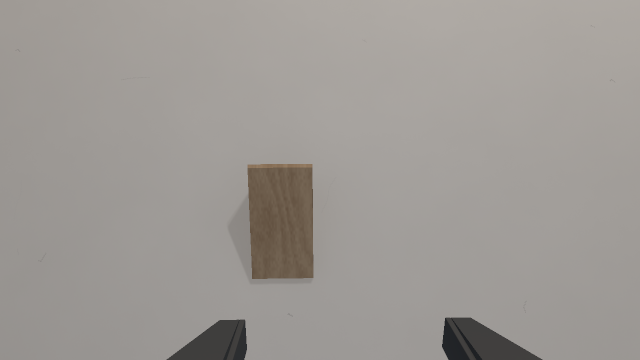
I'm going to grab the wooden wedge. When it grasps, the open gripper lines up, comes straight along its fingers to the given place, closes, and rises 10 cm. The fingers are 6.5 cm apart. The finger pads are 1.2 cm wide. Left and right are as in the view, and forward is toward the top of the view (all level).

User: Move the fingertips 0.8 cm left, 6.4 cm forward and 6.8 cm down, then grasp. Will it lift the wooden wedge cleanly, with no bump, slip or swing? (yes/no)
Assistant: no

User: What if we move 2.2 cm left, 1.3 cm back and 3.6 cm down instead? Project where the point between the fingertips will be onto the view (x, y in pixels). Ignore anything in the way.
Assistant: (286, 352)

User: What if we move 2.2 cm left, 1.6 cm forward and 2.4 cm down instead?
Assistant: (285, 279)

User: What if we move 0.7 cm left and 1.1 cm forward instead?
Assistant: (323, 298)

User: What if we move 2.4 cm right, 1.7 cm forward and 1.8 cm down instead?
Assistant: (400, 277)

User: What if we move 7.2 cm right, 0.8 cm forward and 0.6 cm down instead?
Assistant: (543, 304)

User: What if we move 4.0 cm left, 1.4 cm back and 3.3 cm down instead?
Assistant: (242, 356)

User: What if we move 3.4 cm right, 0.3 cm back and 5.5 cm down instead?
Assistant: (405, 319)

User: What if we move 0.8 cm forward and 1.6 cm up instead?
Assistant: (349, 311)
